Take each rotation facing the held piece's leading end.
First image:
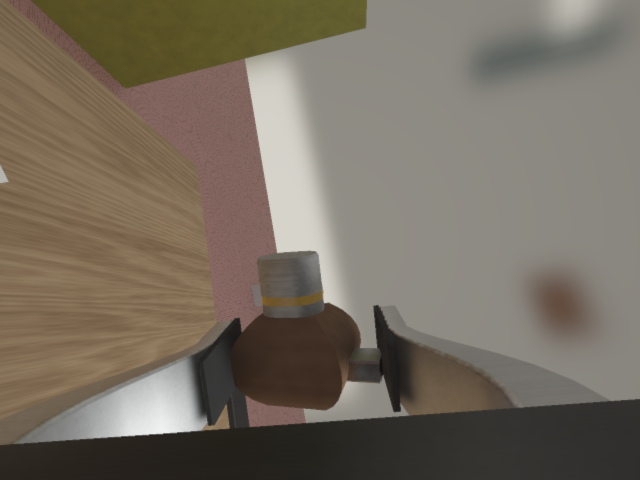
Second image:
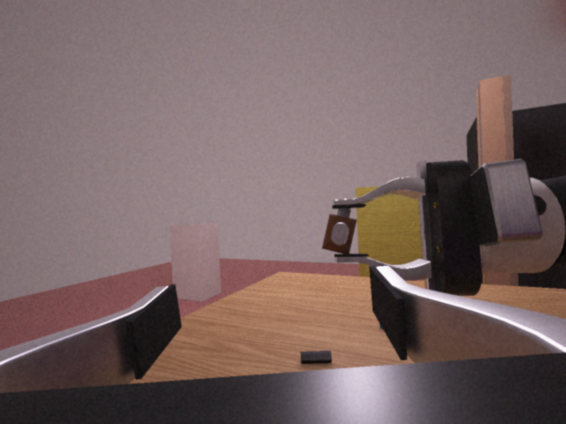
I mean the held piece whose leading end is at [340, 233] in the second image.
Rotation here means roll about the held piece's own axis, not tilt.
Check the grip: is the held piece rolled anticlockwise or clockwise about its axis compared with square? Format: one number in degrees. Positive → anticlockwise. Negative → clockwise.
-15
